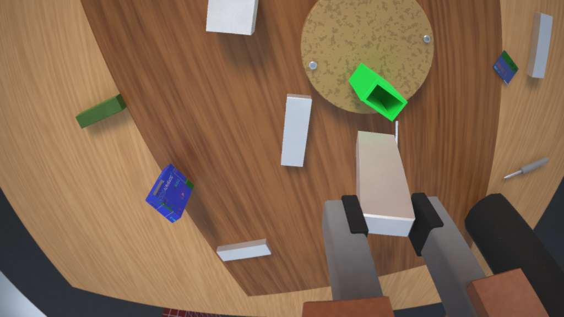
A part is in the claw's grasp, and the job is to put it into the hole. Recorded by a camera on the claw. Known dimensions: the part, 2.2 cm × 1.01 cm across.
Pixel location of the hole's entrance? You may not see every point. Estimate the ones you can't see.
(385, 101)

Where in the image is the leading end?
(374, 139)

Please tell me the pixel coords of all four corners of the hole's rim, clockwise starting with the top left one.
(377, 84), (403, 103), (392, 117), (365, 99)

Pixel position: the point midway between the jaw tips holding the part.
(381, 210)

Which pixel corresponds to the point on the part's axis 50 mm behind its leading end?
(381, 190)

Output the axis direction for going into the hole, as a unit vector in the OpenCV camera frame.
[0.02, -0.55, 0.84]

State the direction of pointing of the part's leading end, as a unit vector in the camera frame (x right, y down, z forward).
[0.22, -0.52, 0.83]

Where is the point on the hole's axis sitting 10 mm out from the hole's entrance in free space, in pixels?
(389, 106)

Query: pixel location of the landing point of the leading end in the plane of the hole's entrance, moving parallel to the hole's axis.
(361, 113)

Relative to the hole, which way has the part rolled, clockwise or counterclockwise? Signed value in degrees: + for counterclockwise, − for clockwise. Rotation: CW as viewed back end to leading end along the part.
30.8

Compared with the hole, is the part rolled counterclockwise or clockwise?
Counterclockwise

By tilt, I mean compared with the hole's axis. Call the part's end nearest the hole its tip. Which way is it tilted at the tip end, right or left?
right

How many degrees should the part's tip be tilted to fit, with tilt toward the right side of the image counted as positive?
-11.0°

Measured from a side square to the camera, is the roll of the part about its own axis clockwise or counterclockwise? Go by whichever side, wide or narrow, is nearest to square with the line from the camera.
Clockwise

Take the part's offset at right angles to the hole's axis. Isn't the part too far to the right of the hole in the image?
No

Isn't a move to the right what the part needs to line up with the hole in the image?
Yes

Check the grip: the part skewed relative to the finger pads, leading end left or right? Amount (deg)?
Right, 12.5°

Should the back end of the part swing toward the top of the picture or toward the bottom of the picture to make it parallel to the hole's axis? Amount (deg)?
Down, 1.4°

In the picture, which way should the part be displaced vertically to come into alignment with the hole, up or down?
Up

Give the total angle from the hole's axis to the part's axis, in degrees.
11.1°
